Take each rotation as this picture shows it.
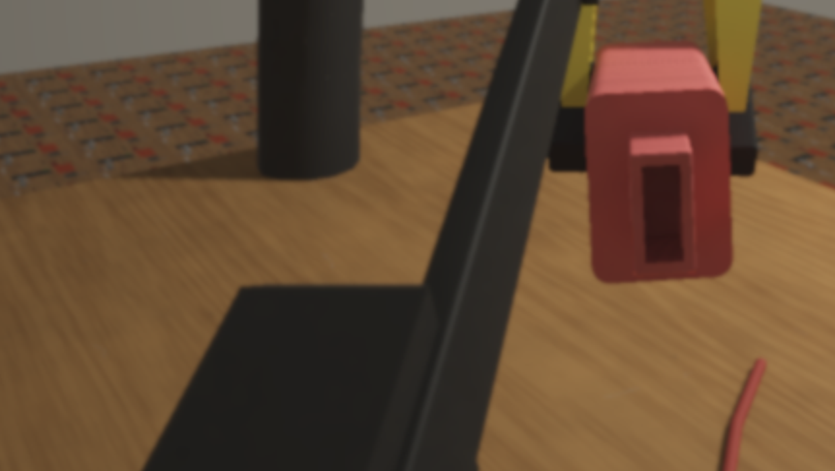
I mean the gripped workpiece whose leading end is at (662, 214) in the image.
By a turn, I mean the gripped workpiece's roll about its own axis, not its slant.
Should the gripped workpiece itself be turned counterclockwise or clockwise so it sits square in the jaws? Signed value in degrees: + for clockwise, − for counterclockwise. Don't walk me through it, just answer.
+5
